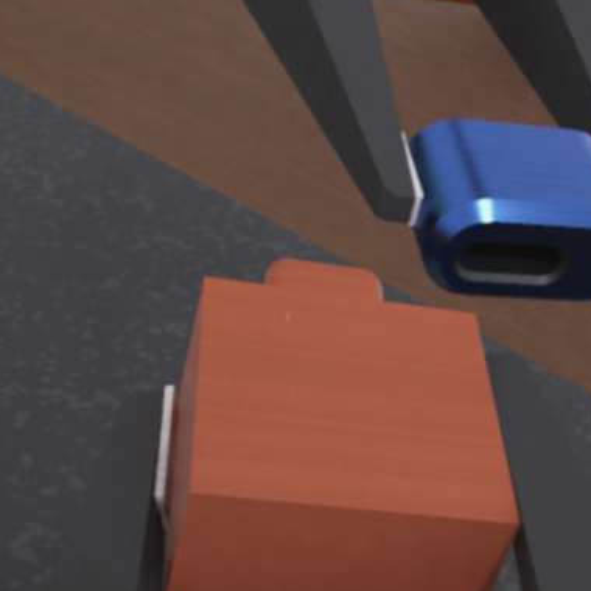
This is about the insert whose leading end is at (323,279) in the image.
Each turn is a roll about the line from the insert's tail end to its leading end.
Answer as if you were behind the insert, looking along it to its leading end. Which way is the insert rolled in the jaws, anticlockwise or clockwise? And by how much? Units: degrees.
17° clockwise

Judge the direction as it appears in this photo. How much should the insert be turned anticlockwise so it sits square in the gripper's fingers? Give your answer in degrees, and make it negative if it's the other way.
17
